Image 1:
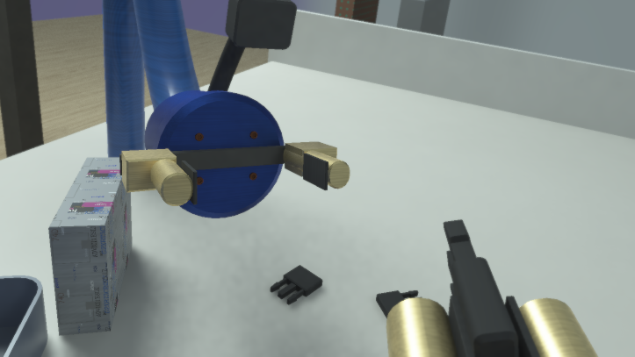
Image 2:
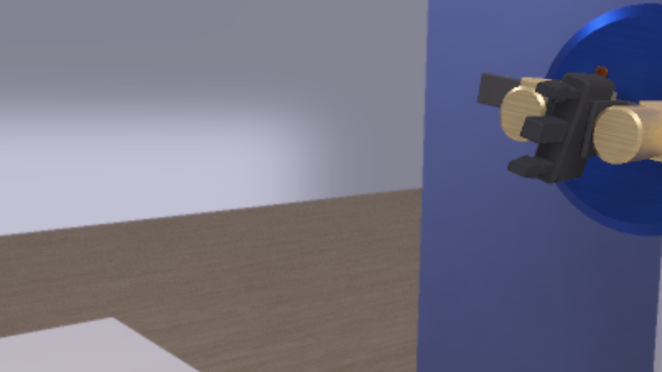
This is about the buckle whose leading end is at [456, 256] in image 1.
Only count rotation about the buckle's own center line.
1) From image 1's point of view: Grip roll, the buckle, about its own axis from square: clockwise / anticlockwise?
anticlockwise
